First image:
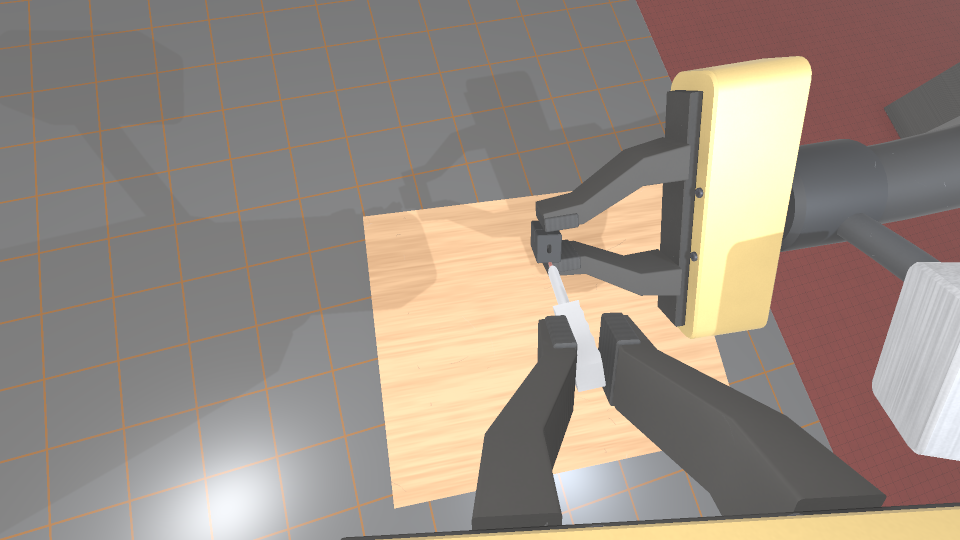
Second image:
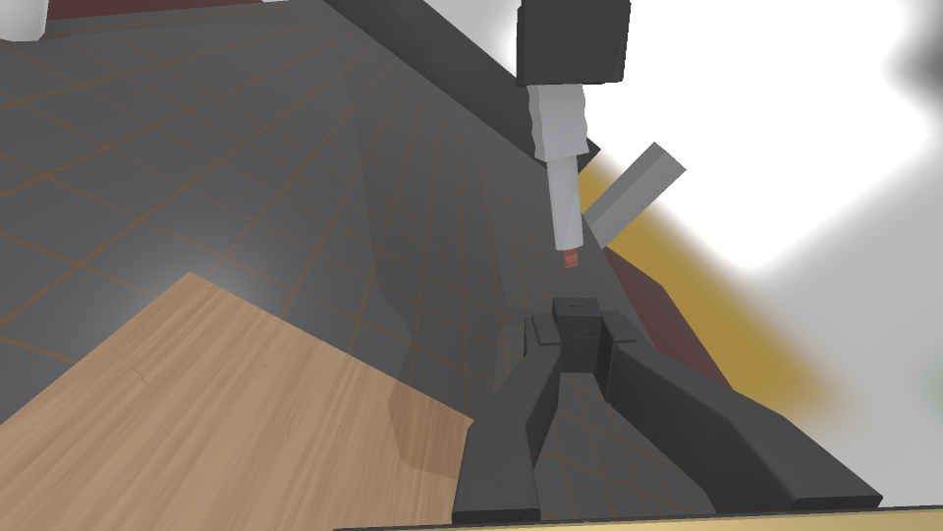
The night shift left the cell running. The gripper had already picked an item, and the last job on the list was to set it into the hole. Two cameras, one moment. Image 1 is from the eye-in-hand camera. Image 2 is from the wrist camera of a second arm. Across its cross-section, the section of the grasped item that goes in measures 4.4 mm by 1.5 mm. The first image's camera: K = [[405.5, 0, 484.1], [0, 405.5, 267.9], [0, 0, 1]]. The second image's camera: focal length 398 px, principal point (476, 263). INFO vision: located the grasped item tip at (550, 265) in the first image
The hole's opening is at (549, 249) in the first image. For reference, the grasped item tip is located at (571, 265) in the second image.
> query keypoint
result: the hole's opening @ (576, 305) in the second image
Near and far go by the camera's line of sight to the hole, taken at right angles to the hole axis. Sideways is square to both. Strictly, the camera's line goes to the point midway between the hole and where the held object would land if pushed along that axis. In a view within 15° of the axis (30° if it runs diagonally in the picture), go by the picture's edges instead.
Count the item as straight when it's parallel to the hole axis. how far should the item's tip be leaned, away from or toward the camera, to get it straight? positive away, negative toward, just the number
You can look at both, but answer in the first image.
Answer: +8°
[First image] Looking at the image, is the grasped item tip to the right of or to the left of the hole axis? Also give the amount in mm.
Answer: 3 mm left
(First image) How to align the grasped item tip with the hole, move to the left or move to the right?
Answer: right
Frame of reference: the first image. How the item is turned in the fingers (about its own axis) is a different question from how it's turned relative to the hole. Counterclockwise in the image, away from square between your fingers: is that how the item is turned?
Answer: Yes
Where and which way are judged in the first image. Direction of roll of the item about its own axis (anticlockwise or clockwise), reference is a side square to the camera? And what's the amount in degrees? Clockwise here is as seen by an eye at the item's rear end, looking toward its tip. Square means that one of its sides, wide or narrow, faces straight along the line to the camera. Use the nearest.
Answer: Hard to tell from this view: somewhere between 15 deg clockwise and 14 deg anticlockwise. A closer look or another angle would help.
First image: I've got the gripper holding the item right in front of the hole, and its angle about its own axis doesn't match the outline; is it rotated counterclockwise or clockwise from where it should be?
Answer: It's rotated 14° counterclockwise from where it should be.
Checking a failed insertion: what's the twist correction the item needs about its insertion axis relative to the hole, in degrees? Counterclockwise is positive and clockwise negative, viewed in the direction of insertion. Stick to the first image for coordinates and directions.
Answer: -14°
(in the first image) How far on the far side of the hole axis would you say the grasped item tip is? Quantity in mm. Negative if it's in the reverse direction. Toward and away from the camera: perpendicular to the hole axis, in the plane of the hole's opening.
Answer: 2
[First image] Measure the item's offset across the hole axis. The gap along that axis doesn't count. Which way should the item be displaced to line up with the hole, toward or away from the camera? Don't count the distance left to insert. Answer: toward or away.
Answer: toward
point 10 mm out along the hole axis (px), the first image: (553, 257)
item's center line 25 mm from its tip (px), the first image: (562, 297)
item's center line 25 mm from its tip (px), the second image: (564, 192)
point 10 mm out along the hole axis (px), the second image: (578, 279)
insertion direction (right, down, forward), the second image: [0.03, 0.92, 0.39]
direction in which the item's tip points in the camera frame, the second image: [0.18, 0.90, 0.39]
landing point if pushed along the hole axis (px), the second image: (568, 302)
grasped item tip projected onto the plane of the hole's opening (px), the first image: (545, 253)
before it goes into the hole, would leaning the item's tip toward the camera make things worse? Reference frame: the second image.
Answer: no
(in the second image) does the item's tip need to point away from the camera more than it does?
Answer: no
